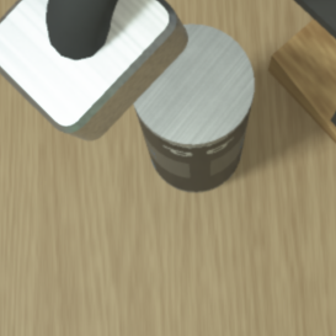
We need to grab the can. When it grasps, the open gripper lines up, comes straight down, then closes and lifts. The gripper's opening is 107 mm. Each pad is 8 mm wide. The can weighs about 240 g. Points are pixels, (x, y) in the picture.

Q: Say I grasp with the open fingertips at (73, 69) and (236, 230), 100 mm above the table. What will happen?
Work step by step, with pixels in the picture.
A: Way in: clear.
The fingers overlap it by 34 mm from their tips.
They only catch its edge, so the first finger pushes it aside.
Answer: A finger catches its edge, and pushes it aside.
